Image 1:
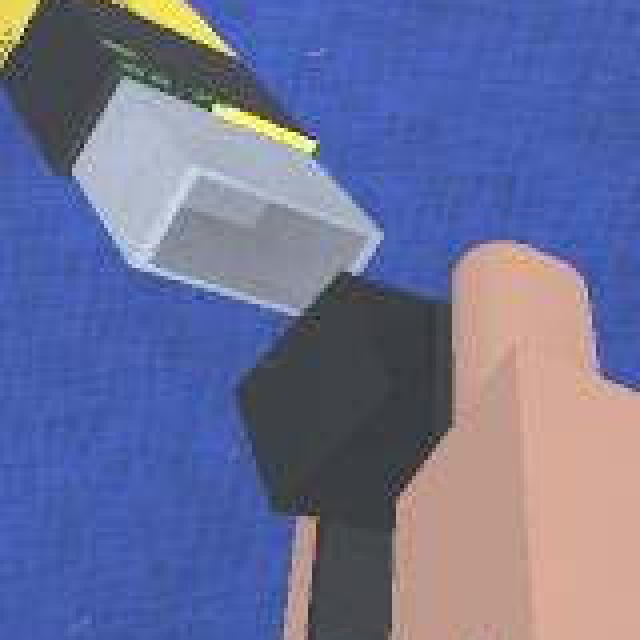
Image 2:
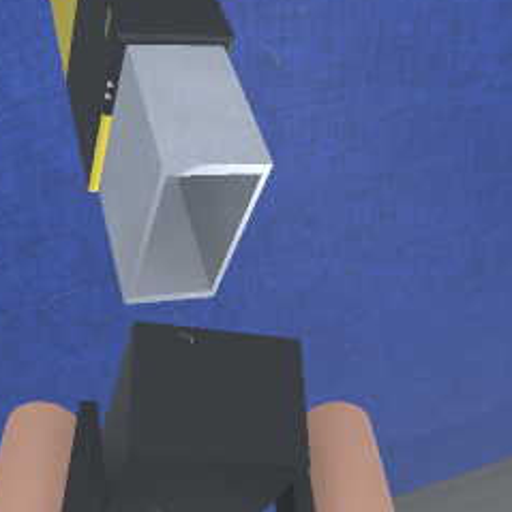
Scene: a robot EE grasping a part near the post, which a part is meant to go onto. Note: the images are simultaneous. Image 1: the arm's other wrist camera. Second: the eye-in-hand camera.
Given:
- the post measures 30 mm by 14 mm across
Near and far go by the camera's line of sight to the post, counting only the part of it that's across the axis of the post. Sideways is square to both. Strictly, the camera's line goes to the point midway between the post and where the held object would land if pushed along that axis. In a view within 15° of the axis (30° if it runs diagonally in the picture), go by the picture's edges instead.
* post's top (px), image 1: x=263, y=250
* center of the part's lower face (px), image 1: x=403, y=363
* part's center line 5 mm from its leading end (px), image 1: x=418, y=396
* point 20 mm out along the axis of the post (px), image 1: x=337, y=346
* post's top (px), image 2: x=191, y=240
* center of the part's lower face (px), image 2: x=186, y=394
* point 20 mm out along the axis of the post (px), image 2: x=230, y=372
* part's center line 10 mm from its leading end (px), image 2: x=186, y=462
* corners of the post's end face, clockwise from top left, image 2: x=162, y=166, x=273, y=163, x=213, y=296, x=124, y=304
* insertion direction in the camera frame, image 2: [-0.23, -0.86, 0.46]
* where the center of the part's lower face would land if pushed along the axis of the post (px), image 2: x=161, y=297
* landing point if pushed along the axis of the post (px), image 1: x=341, y=288
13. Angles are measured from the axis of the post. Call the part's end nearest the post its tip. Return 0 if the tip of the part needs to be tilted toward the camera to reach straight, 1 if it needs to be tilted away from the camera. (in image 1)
1
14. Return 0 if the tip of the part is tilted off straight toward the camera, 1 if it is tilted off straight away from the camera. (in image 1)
0
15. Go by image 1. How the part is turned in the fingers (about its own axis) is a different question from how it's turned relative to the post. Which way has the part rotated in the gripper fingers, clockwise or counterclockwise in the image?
Clockwise
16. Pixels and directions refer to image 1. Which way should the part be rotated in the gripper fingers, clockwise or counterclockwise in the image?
Counterclockwise
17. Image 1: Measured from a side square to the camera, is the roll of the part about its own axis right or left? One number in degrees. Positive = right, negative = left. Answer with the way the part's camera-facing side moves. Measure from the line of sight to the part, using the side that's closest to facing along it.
-34
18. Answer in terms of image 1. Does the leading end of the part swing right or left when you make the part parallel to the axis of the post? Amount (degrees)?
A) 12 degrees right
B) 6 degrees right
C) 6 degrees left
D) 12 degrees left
D
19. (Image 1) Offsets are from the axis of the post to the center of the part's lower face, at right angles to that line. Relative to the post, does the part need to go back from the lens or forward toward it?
Forward toward the lens, 13 mm.
